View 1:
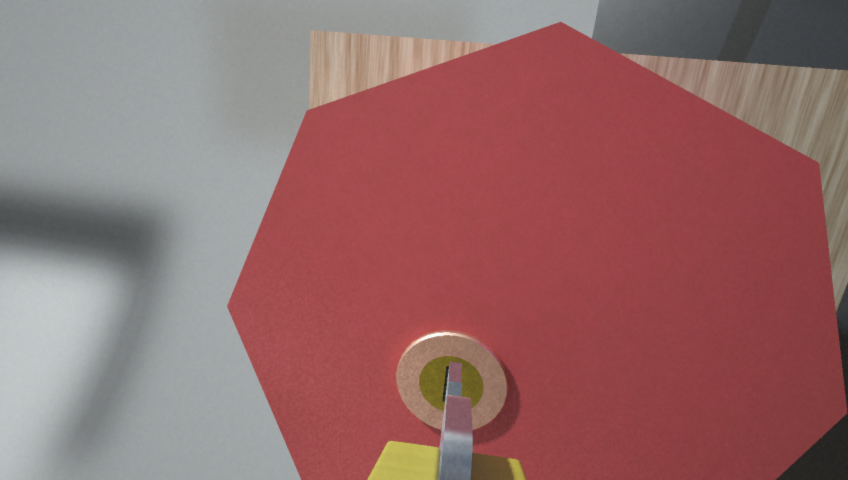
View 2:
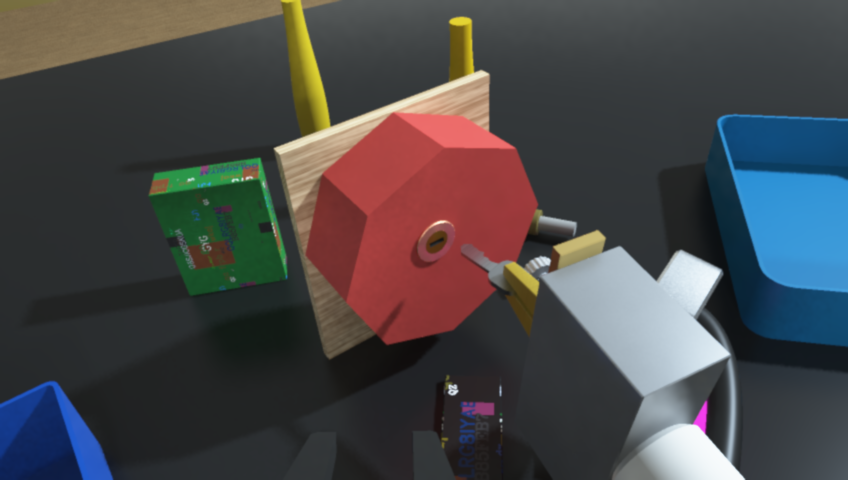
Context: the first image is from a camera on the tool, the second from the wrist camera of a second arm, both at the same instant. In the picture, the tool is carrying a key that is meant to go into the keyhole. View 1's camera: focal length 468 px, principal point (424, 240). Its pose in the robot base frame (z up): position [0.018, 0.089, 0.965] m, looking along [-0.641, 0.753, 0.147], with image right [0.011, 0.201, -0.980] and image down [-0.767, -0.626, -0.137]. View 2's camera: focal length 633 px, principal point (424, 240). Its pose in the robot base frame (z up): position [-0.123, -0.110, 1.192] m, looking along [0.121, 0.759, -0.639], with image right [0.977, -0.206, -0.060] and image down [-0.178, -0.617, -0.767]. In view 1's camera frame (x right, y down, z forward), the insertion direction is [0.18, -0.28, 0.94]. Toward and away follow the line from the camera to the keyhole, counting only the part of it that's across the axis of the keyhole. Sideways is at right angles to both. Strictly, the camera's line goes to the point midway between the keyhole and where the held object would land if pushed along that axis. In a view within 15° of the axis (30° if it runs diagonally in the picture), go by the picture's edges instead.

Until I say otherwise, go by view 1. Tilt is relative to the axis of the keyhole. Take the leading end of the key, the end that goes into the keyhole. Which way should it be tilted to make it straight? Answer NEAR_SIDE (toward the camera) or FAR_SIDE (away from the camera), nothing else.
NEAR_SIDE
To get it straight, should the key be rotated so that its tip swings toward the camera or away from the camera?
Toward the camera
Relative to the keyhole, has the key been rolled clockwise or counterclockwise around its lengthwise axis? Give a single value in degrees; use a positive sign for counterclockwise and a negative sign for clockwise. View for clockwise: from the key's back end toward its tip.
0
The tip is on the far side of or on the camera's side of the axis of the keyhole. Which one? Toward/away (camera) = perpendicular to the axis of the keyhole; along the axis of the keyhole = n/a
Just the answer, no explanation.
Camera's side
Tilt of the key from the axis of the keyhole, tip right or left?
Left
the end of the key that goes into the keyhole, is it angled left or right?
left
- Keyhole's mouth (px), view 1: (450, 384)
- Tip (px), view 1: (453, 377)
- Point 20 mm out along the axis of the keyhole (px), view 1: (437, 446)
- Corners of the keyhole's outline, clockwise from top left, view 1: (446, 365), (459, 368), (455, 403), (442, 401)
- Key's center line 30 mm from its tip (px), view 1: (450, 469)
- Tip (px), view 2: (462, 246)
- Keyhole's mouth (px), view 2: (436, 242)
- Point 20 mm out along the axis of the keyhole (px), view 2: (459, 261)
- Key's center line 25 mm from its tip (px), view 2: (497, 270)
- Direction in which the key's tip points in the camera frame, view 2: [-0.71, -0.49, 0.51]
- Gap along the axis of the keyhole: 10.9 mm
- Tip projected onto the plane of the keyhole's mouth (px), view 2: (450, 236)
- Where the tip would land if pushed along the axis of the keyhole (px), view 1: (459, 350)
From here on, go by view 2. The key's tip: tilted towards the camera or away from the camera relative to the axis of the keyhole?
Towards
